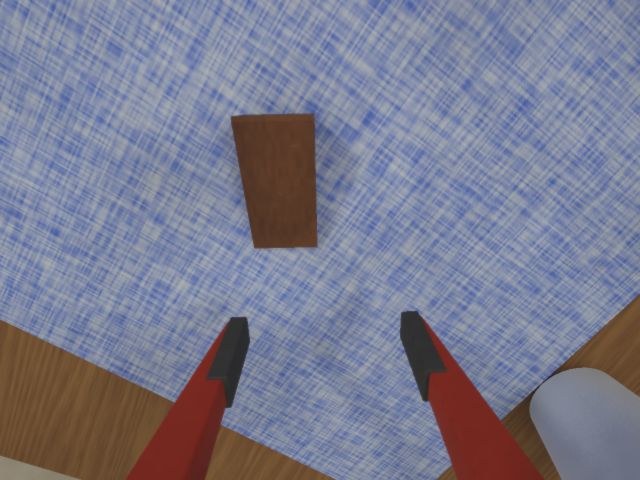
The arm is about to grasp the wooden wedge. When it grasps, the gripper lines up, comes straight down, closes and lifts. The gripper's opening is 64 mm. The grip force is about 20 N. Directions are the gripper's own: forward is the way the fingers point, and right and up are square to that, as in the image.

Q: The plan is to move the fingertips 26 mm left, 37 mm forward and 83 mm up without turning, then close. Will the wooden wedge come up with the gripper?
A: Yes
